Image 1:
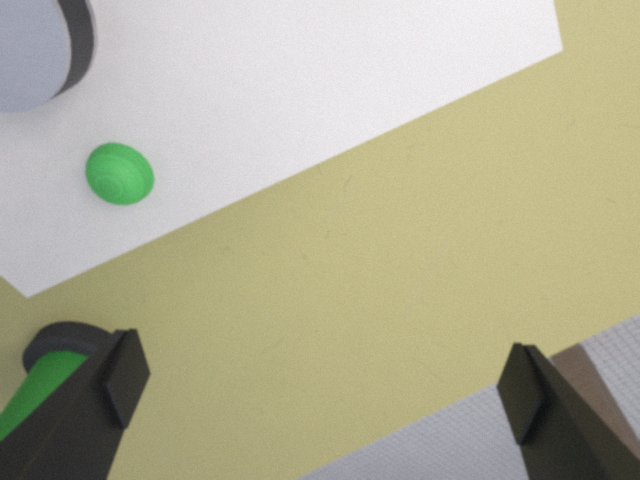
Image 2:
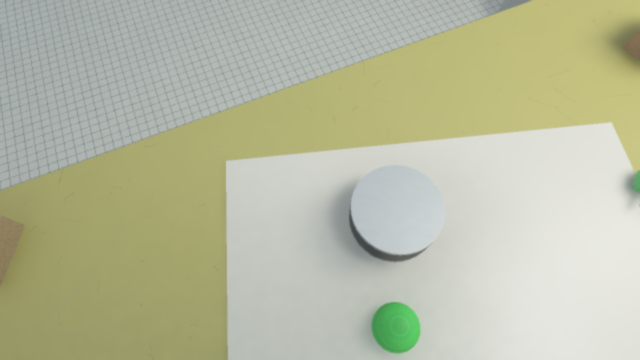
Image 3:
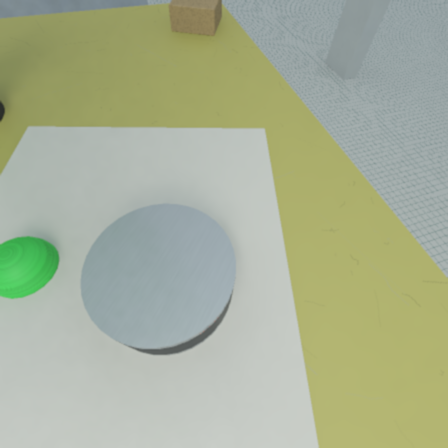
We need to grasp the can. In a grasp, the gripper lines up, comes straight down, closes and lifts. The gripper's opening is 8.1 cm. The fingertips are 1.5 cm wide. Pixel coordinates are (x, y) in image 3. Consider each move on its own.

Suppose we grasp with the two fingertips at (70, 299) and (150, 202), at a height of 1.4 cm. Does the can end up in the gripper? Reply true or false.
false

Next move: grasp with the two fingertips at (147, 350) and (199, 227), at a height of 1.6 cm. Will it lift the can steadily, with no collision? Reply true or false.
false

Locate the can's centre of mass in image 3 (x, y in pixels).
(165, 276)
